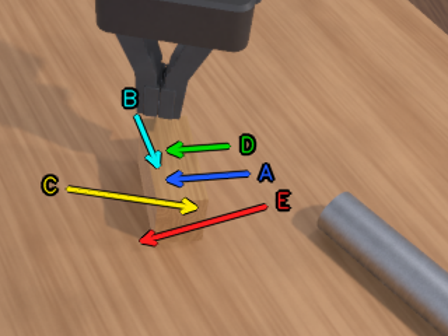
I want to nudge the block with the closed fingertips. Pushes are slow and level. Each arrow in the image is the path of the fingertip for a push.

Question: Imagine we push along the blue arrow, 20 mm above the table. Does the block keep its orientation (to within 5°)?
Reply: No
